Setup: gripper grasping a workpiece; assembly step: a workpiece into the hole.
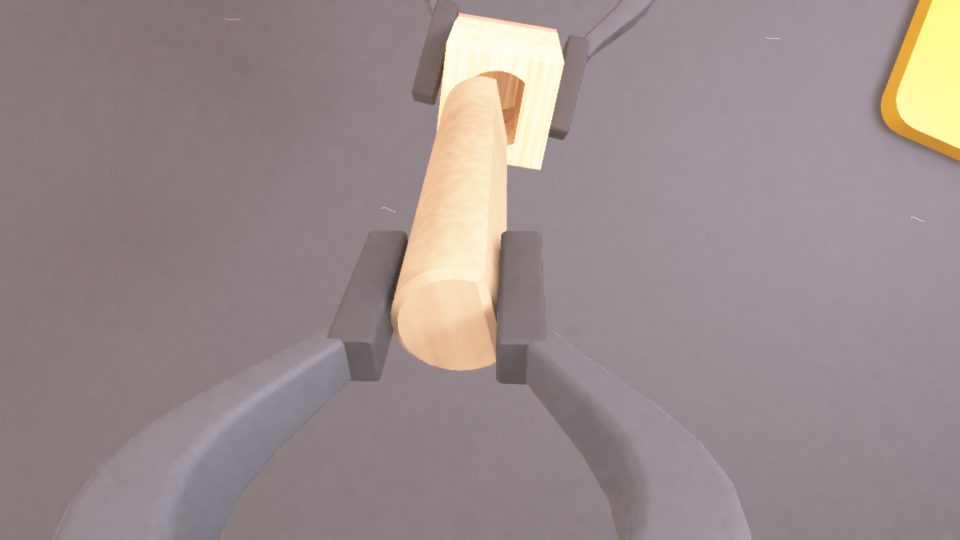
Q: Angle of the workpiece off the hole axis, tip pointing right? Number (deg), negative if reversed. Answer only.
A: -1
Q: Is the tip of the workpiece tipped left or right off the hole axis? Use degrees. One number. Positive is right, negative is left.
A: -1
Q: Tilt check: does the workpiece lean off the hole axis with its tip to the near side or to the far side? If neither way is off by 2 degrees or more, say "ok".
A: ok
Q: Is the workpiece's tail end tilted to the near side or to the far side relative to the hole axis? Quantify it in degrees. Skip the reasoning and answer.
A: Far side, 1 degree
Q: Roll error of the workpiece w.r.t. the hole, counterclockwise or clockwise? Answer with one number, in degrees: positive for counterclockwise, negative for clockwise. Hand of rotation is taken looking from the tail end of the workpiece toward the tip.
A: +20
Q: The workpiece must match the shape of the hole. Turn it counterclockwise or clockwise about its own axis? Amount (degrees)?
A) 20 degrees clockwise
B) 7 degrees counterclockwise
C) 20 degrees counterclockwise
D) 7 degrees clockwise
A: A
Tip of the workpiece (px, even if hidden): (480, 112)
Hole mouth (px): (496, 110)
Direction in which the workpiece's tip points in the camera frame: [0.04, -0.57, 0.82]
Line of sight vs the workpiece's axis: 21 degrees
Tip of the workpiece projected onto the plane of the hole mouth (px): (481, 108)
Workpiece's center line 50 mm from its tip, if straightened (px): (467, 203)
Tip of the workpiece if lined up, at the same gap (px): (495, 114)
